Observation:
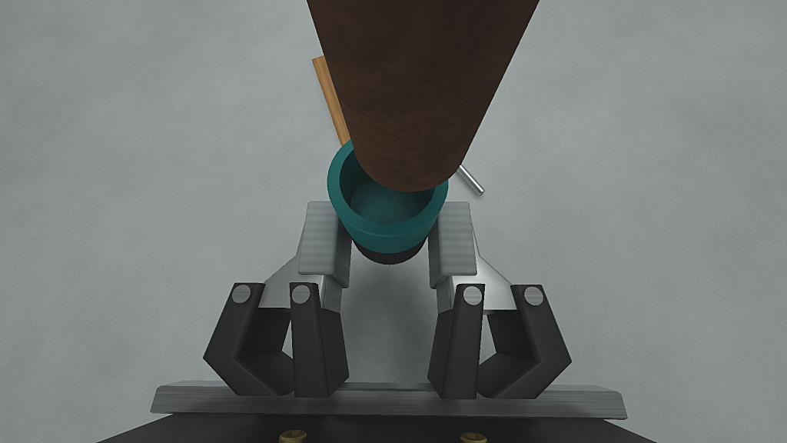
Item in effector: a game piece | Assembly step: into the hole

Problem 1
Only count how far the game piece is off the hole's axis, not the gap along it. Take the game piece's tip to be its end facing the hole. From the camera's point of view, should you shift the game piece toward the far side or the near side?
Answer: The near side
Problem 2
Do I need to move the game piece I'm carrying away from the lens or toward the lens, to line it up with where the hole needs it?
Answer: I need to move it toward the lens.
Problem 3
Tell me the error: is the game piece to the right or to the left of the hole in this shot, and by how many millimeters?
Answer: To the right, 4.4 millimeters
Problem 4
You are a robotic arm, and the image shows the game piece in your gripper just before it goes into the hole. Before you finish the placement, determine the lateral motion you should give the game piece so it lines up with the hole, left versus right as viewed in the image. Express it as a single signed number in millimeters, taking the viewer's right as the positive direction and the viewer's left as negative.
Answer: -4.4 mm
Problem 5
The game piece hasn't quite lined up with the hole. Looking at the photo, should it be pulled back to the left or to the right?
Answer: It should be pulled back to the left.
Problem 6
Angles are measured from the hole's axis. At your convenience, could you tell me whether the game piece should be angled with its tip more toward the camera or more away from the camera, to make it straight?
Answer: Toward
